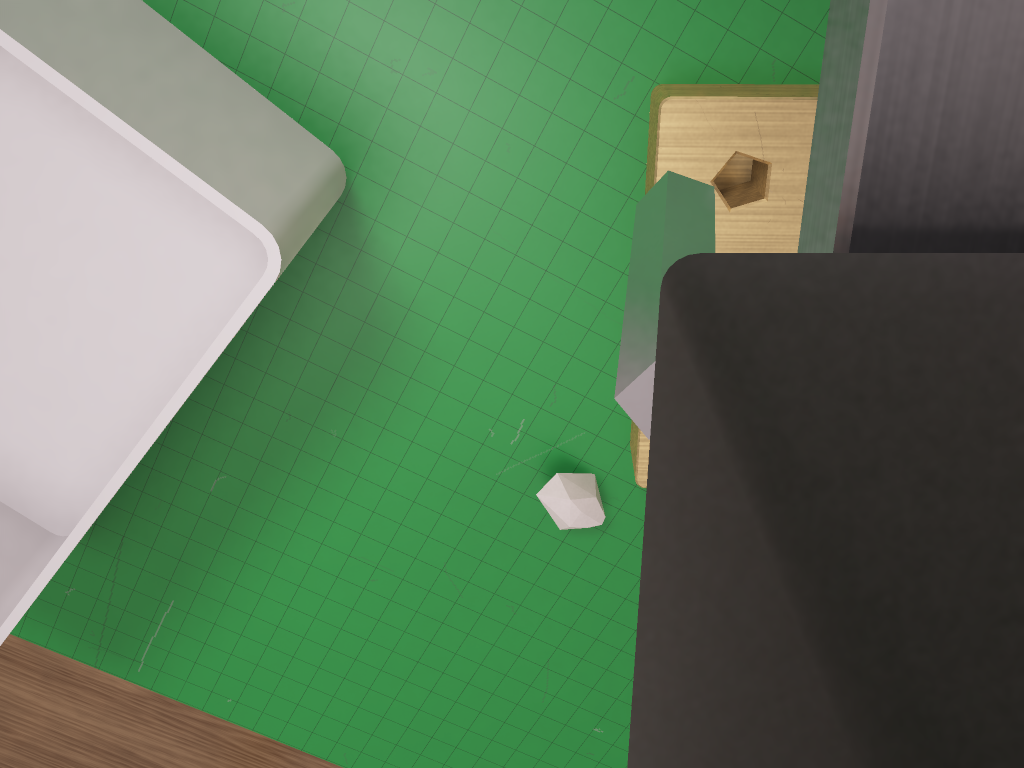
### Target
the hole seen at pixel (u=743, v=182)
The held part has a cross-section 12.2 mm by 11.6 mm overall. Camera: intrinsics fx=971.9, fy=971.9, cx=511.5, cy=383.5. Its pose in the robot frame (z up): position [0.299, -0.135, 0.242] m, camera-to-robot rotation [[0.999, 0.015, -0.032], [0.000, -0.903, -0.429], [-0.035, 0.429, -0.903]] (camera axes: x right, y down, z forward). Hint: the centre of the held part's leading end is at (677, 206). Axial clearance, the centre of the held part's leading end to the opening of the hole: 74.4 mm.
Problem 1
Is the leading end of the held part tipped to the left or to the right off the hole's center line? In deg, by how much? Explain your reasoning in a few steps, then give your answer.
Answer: Leading end at (677, 206)
10 mm back along its center line: (676, 240)
If it were straight, that would be at (686, 225)
The difference has a component of 8.2 px to the left
At about 6.89 px/mm, that's 8.2 / 6.89 = 1.2 mm
Its tail end leans asin(1.2 / 10) = 7° that way, so its leading end points to the right
So: right, 7°

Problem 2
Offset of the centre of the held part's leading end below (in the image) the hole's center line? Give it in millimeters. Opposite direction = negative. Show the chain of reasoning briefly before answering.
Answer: Leading end at (677, 206), hole at (743, 182)
Gap along the axis ≈ 74.4 mm
Pushed straight in, it lands at (638, 118)
Its miss has a component of 62.6 px toward the top of the picture
Scale that way ≈ 4.46 px/mm
Offset = 62.6 / 4.46 = 14.0 mm
So: -14.0

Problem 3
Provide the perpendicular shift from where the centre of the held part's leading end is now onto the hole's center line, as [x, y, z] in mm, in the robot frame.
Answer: [24.7, -14.0, 0.0]

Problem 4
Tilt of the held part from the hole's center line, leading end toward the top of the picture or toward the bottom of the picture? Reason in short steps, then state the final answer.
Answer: Leading end at (677, 206)
10 mm back along its center line: (676, 240)
If it were straight, that would be at (686, 225)
The difference has a component of 16.1 px toward the bottom of the picture
At about 6.67 px/mm, that's 16.1 / 6.67 = 2.4 mm
Its tail end leans asin(2.4 / 10) = 14° that way, so its leading end points toward the top of the picture
So: up

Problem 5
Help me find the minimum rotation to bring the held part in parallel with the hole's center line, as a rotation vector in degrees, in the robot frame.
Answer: [-14, 7, 0]

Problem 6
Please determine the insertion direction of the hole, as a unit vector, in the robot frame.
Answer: [0.00, 0.00, -1.00]

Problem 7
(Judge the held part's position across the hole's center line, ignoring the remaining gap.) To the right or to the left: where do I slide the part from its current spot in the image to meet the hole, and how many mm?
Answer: To the right, 24.7 mm
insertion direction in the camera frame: [0.03, -0.43, 0.90]
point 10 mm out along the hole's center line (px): (751, 193)
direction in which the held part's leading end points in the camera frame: [0.15, -0.63, 0.76]
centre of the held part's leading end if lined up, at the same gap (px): (826, 294)
